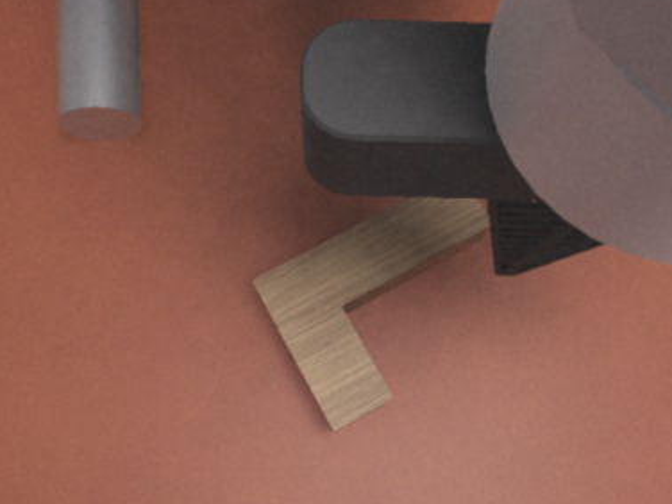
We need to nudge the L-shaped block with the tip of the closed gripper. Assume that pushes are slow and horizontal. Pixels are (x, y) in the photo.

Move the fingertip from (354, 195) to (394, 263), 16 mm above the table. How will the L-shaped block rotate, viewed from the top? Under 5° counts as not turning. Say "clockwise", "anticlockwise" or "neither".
clockwise
